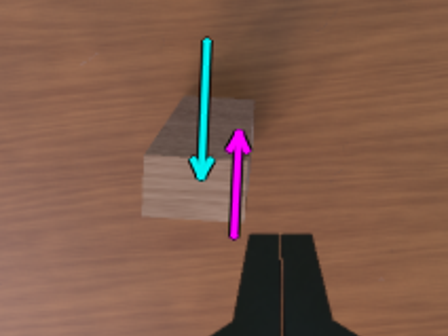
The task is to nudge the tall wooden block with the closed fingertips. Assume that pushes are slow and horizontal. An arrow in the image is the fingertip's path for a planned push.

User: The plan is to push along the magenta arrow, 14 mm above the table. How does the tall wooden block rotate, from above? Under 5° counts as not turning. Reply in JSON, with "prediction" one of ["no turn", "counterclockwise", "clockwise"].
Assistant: {"prediction": "counterclockwise"}

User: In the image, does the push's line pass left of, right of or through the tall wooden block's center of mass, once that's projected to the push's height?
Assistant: Right of it

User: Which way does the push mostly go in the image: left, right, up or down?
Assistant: up

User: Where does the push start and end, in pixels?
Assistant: From (234, 236) to (239, 133)
